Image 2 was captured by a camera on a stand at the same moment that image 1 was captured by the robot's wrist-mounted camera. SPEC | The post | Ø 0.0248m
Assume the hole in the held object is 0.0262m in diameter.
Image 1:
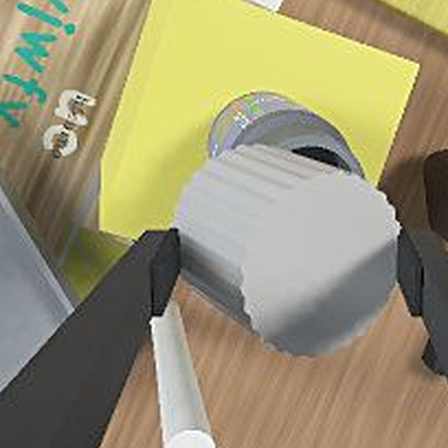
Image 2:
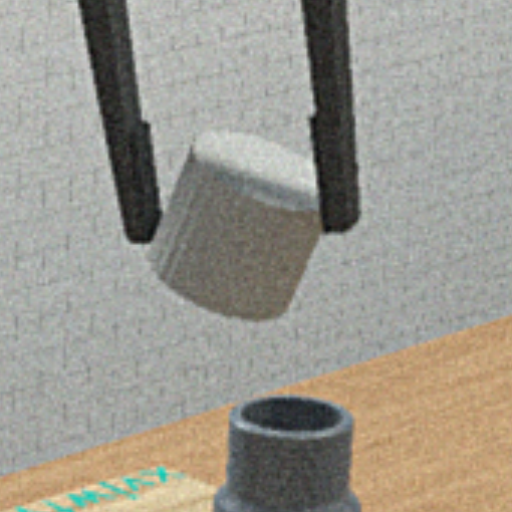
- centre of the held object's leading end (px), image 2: [218, 279]
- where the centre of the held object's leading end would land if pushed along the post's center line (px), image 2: [212, 400]

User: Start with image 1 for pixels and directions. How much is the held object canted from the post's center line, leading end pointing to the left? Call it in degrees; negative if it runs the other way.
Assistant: 20

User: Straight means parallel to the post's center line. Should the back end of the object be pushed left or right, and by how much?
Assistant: Left, 20°
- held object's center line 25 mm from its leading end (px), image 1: [325, 265]
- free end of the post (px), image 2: [291, 414]
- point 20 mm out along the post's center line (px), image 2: [297, 318]

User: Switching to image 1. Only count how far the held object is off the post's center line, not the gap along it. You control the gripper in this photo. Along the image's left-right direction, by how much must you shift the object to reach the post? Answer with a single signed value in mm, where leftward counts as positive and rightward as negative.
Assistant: -16.9 mm
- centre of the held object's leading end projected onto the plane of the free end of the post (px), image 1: [228, 195]
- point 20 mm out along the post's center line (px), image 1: [332, 217]
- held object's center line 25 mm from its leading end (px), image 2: [264, 171]
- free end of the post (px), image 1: [309, 194]
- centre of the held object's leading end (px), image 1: [247, 226]

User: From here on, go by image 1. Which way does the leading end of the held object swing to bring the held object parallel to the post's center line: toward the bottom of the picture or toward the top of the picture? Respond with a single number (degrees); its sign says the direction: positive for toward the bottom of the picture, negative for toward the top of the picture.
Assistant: 1

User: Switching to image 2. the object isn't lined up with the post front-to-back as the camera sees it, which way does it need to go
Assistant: forward, toward the camera
